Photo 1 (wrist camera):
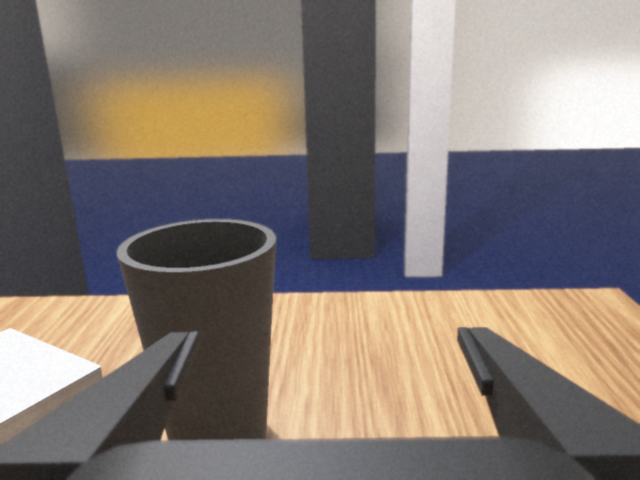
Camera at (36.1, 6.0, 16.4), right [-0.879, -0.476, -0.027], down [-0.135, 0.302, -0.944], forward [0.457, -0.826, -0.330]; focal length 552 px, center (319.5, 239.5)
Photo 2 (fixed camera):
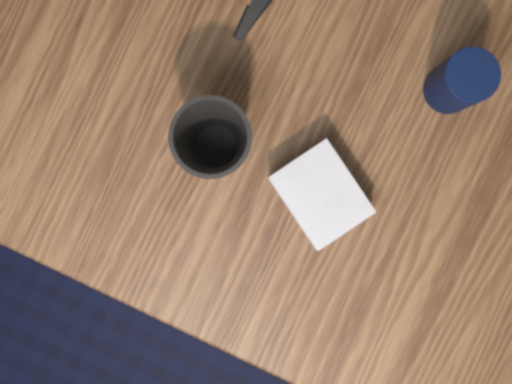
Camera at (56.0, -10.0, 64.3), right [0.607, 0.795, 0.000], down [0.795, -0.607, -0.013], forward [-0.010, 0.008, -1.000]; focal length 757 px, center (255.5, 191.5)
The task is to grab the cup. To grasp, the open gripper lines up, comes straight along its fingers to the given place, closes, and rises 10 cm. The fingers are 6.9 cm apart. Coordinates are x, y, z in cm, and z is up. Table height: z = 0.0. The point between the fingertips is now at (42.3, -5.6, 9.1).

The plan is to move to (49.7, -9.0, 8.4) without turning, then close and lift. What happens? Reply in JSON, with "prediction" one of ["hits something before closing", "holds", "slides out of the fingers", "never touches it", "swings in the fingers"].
{"prediction": "holds"}
